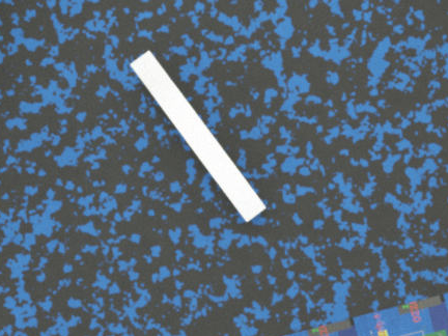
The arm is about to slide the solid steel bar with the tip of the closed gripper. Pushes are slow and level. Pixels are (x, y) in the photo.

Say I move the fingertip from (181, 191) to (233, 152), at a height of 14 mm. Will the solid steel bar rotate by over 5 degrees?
Yes
